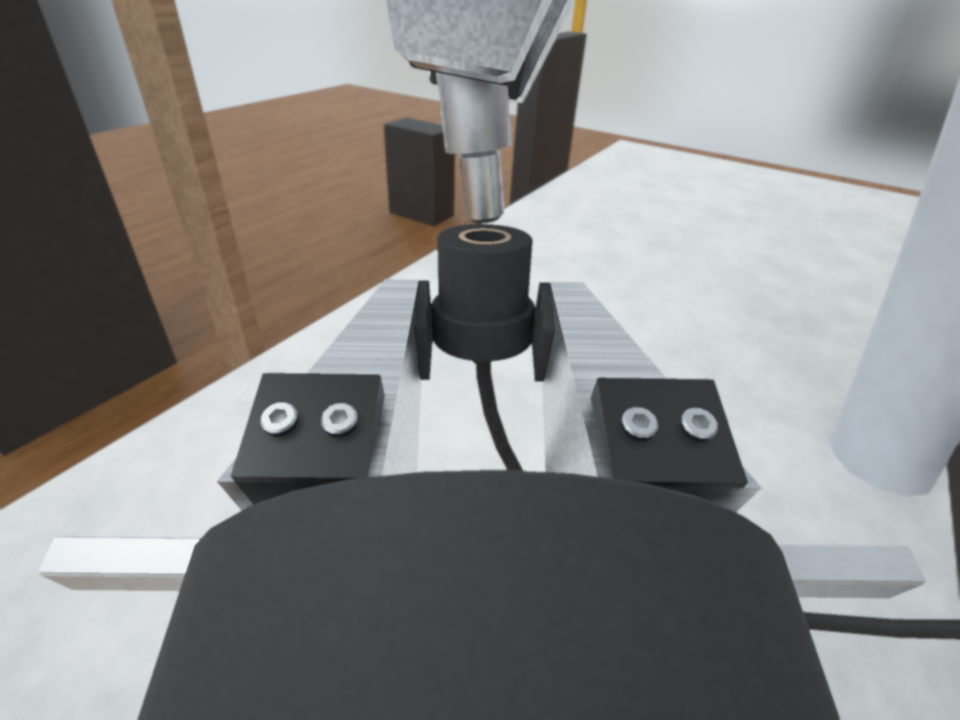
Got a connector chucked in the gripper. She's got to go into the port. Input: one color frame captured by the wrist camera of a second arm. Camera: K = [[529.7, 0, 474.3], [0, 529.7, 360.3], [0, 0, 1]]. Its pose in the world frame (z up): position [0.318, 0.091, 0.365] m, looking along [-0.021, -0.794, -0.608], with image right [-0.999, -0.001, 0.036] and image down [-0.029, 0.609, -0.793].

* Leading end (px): [485, 220]
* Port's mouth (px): [485, 236]
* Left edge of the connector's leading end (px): [471, 221]
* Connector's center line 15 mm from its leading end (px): [478, 142]
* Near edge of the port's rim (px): [484, 242]
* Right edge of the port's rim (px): [505, 236]
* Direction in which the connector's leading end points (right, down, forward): [0.10, 0.88, 0.47]
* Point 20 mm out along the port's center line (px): [487, 133]
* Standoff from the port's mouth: 0.34 cm
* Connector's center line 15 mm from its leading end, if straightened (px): [487, 142]
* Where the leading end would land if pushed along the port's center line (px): [485, 236]
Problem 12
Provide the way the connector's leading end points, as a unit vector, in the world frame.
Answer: [-0.14, 0.16, -0.98]
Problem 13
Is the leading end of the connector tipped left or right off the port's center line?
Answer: Right
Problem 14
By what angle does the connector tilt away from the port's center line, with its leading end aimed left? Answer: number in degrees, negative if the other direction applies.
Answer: -7
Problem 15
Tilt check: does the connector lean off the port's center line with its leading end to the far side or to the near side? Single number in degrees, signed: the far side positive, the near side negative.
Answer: -1
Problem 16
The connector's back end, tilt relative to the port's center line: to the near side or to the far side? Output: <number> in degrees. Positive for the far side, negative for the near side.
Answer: 1
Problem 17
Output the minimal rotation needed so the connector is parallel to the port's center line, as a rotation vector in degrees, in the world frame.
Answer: [-1, -7, -1]
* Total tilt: 7°
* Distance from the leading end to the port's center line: 0.00 cm
